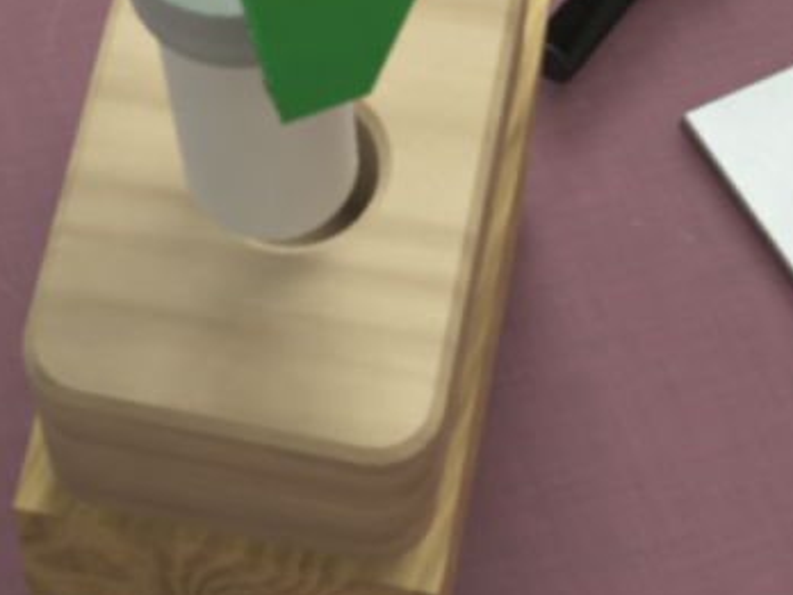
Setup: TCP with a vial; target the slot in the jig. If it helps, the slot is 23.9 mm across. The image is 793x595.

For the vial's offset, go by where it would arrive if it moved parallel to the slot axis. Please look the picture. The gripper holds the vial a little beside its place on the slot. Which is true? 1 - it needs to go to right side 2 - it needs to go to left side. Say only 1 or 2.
1
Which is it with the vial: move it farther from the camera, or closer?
Move it farther from the camera, 7.1 mm.
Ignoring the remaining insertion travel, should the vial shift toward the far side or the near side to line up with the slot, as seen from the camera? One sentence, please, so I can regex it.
It should shift toward the far side.
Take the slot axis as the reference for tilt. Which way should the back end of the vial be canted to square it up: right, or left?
It should be canted right.
